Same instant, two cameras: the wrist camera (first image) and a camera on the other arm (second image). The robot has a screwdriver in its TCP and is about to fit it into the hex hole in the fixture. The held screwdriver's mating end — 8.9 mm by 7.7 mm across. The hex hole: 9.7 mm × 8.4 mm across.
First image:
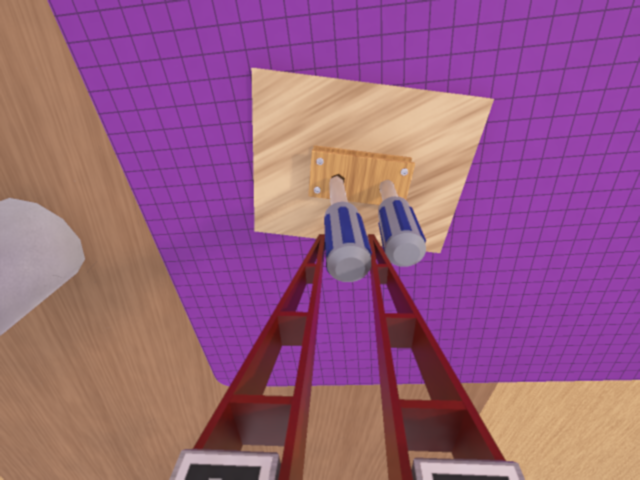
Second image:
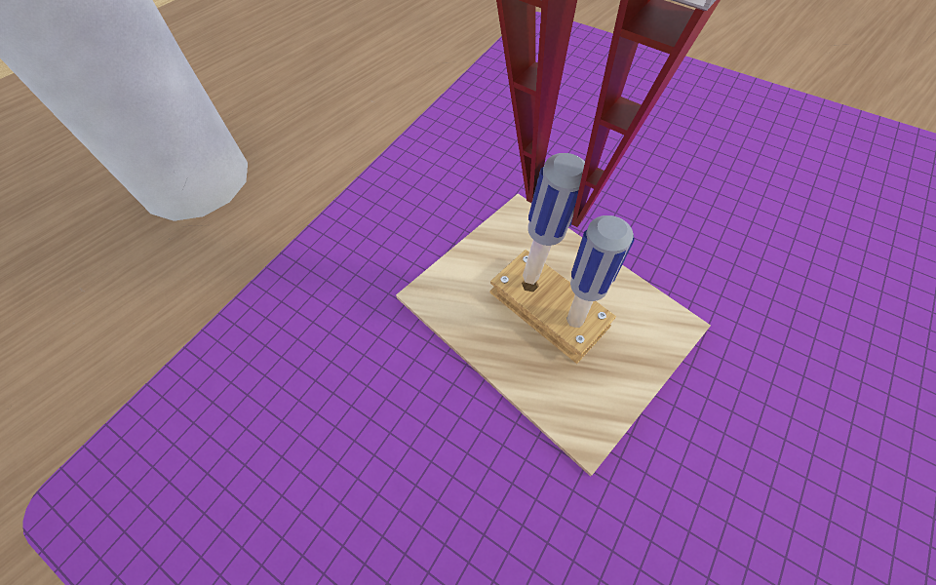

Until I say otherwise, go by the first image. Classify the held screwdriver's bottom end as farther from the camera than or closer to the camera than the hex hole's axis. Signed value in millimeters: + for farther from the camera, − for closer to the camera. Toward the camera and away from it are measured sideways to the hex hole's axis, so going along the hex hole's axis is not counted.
-0.7
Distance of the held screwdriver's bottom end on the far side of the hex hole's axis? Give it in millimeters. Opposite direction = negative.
-0.7
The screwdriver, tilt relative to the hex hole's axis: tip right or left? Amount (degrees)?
5° left
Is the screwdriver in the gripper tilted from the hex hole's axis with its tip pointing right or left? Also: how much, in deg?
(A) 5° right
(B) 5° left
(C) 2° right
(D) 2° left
B
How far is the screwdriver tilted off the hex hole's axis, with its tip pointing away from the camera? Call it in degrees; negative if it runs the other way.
-1
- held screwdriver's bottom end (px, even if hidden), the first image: (335, 182)
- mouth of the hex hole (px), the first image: (337, 180)
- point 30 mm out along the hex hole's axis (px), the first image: (336, 200)
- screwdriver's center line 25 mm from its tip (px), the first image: (338, 199)
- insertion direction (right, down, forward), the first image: [0.04, -0.51, 0.86]
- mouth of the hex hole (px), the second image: (530, 284)
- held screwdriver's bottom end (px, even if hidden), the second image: (530, 277)
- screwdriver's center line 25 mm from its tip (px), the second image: (538, 253)
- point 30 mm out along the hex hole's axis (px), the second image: (535, 252)
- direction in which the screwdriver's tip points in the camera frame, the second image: [-0.03, 0.44, 0.90]
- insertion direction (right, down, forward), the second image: [0.03, 0.50, 0.87]
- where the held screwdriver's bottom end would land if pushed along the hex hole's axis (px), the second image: (529, 282)
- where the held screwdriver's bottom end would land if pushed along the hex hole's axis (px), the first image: (336, 179)
